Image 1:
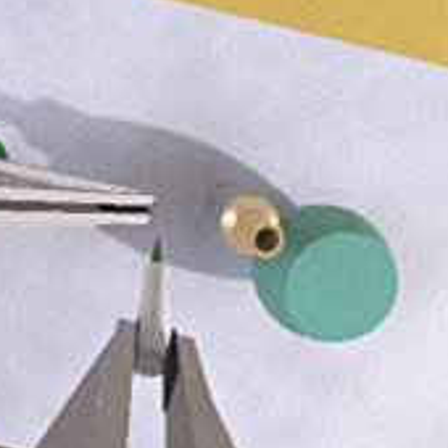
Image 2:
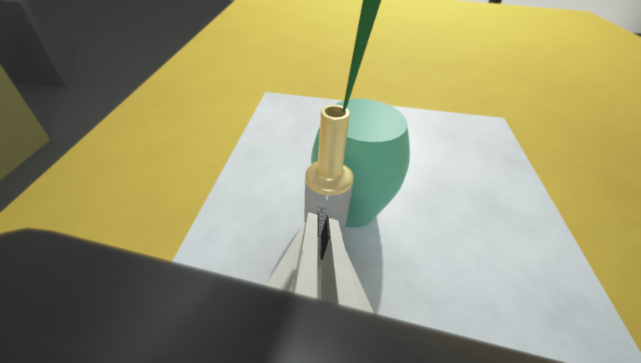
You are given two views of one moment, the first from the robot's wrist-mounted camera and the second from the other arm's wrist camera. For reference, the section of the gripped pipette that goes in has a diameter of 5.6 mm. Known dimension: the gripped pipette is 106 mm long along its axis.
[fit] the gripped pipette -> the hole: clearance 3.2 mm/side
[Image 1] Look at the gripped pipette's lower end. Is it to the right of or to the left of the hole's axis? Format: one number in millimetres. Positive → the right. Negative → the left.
-51
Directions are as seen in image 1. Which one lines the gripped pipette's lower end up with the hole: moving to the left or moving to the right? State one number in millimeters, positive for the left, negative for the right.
-51
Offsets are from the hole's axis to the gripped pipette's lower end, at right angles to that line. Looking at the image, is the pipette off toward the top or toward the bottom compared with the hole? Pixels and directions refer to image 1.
It's off toward the top of the image.
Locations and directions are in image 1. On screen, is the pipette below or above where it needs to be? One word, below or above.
above
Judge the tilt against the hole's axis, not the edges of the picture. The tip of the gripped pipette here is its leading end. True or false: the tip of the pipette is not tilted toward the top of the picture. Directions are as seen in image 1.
False
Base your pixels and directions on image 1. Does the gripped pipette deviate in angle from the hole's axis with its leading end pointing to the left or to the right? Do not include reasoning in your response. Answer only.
right
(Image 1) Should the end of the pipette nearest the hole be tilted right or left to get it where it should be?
left
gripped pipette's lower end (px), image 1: [158, 238]
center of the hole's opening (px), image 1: [266, 240]
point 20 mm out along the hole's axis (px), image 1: [275, 248]
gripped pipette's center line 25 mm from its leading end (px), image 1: [156, 258]
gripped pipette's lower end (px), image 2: [343, 111]
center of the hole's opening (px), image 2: [335, 111]
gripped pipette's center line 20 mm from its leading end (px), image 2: [357, 57]
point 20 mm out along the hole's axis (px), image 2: [338, 76]
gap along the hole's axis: 29 mm
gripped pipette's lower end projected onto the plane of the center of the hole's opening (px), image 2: [336, 172]
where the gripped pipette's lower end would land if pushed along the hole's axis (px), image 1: [156, 227]
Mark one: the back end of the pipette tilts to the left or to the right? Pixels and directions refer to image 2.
right
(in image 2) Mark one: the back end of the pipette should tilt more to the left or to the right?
left
